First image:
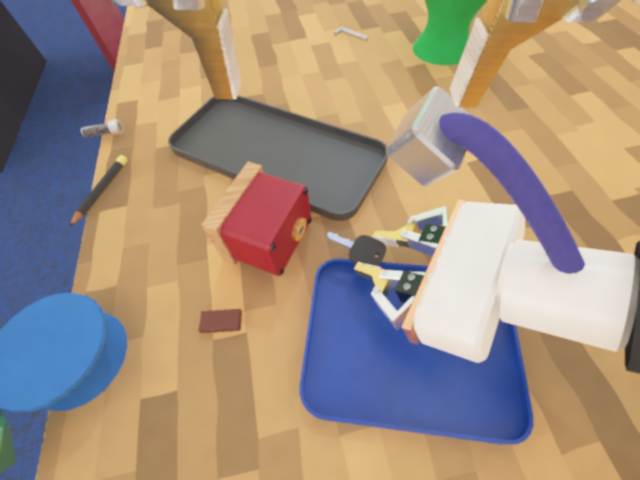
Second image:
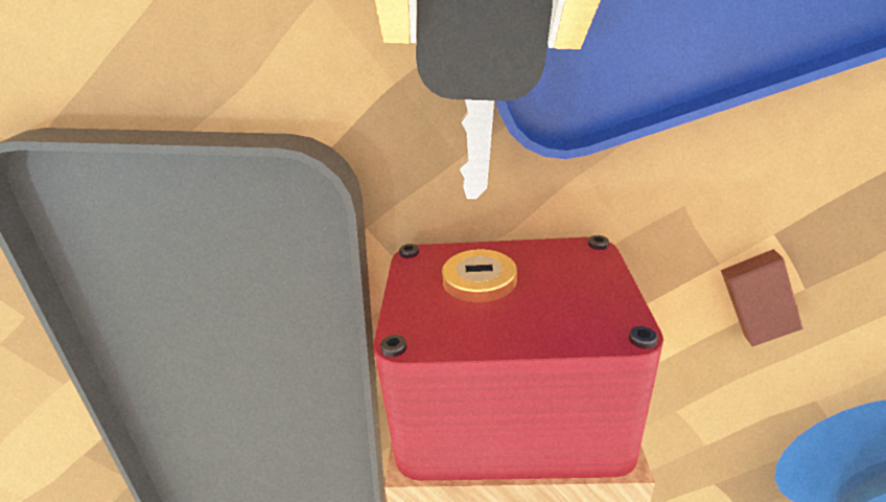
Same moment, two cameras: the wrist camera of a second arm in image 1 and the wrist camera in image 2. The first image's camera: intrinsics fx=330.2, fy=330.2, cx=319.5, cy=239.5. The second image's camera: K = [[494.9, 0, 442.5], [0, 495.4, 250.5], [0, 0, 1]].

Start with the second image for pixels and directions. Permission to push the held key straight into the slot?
Not yet. Swing the held key's tail end 6 degrees left, pivoting on its tip. Move the held key 1.3 mm right and 6.1 mm away from the camera. Then guide it straight in.

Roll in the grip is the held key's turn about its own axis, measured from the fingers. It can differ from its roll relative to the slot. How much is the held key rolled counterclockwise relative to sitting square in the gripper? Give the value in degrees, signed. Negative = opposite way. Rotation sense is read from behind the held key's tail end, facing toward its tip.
0
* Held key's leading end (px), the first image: (327, 234)
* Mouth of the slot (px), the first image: (301, 230)
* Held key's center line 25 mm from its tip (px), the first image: (353, 245)
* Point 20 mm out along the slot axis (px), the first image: (321, 237)
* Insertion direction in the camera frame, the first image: [-0.91, -0.32, 0.25]
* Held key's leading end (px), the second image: (471, 196)
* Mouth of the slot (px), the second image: (479, 268)
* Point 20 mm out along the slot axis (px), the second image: (476, 205)
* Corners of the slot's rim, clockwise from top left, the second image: (465, 265), (492, 264), (493, 271), (465, 272)
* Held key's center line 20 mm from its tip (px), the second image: (476, 115)
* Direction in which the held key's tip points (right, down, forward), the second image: [-0.03, 0.86, 0.51]
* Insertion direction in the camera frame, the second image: [0.07, 0.85, 0.52]
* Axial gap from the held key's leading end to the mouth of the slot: 25.5 mm
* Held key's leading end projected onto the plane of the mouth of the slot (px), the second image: (474, 280)
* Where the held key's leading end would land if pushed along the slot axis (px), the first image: (301, 225)

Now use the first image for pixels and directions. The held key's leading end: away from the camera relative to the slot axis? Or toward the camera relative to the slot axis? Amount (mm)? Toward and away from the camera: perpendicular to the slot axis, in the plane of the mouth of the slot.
Toward, 4.6 mm

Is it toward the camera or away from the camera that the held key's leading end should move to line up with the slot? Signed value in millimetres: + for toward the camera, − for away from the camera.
-4.6
